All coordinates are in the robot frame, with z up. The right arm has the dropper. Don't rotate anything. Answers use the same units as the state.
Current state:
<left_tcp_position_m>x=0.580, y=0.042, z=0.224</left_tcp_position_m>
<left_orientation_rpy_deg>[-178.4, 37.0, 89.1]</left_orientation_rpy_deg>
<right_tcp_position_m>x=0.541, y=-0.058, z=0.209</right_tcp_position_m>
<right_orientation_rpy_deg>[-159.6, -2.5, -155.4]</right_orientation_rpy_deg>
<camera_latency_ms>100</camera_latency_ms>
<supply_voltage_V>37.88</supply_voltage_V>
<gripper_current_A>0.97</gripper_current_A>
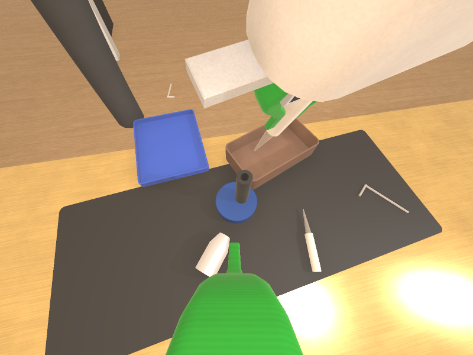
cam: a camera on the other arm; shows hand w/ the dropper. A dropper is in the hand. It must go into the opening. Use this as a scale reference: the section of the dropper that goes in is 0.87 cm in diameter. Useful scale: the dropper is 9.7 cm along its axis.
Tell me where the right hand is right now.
x=0.541, y=-0.058, z=0.209
